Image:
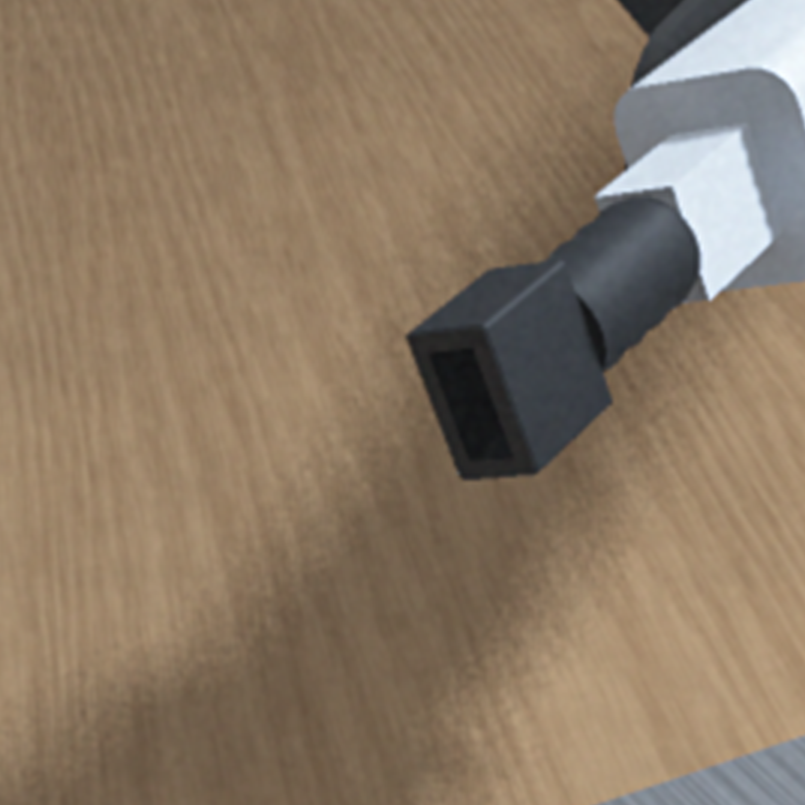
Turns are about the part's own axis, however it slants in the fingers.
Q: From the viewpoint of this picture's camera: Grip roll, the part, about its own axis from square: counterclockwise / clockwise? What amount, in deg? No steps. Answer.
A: counterclockwise, 20°
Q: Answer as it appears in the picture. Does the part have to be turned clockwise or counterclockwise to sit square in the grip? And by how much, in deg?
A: clockwise, 20°
